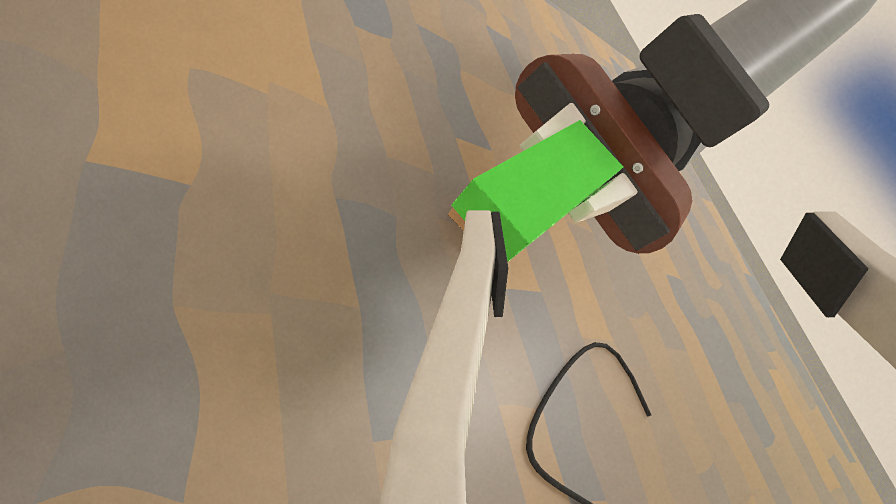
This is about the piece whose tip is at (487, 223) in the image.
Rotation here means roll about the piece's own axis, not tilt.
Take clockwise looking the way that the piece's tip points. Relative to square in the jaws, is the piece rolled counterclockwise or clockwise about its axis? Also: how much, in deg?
Clockwise, 6 degrees
